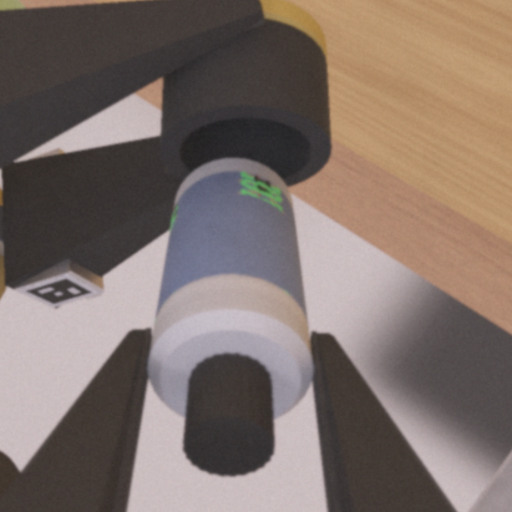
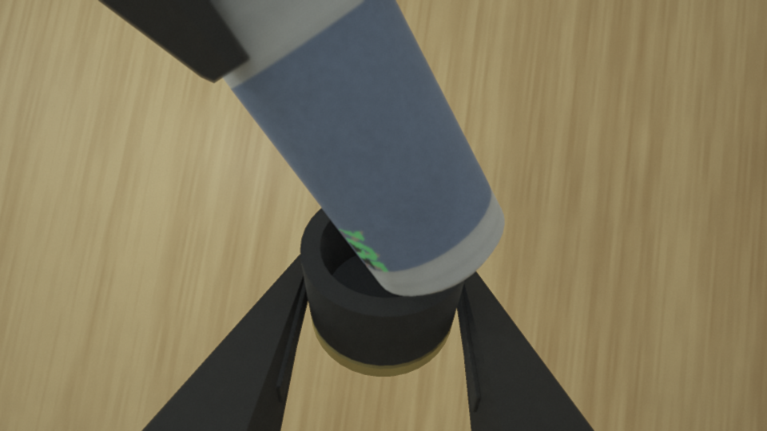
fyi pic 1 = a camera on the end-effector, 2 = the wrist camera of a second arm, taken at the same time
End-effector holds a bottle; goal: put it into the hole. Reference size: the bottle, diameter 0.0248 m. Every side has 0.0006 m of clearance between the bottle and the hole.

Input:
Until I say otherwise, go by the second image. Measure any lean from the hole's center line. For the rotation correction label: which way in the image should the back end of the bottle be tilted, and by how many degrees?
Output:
Right, 33.5°

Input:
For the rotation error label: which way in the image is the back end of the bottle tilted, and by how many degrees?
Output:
Left, 33.5°

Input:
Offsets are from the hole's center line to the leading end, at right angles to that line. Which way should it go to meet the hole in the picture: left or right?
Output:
Left

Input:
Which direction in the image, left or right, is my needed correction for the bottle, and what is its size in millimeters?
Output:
Left, 11 mm

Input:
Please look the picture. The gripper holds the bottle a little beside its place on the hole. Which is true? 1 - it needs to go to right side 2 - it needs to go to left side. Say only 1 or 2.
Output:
2

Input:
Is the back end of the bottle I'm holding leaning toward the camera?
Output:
No.

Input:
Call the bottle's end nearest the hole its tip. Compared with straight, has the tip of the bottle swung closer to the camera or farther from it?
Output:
closer

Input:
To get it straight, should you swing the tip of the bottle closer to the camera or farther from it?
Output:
farther

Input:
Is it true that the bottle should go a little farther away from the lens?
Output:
Yes

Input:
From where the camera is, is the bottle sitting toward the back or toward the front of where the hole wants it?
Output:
front

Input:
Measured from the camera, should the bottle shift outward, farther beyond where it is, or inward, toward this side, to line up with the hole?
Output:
Outward
